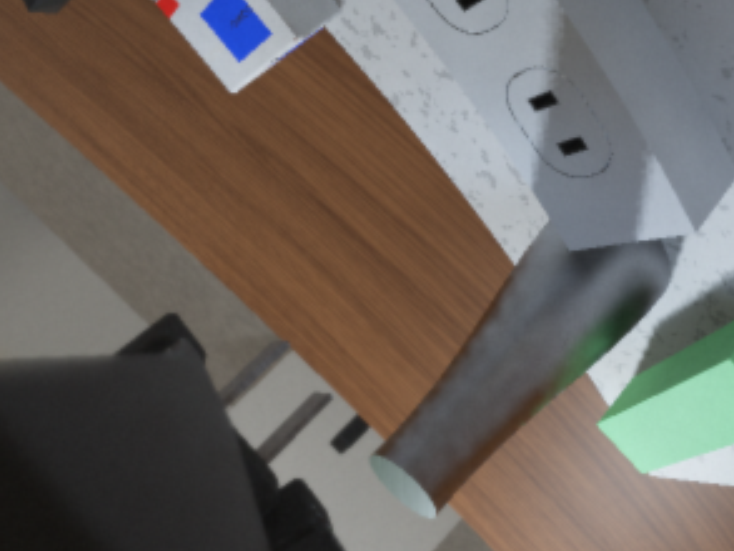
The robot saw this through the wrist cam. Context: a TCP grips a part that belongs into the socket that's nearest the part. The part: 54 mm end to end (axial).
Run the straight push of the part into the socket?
Yes. It's lined up and straight, so push it straight in.
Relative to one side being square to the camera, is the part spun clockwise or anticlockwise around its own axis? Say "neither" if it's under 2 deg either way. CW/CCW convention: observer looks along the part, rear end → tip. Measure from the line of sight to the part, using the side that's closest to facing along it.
Clockwise
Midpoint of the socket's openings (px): (557, 123)
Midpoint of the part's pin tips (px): (304, 368)
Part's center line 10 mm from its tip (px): (266, 405)
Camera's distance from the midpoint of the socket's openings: 18.5 cm
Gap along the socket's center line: 87 mm
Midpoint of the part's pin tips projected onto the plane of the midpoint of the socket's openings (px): (559, 124)
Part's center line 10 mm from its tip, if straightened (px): (266, 405)
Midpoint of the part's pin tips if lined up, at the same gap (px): (302, 367)
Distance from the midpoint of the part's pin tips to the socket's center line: 0 mm
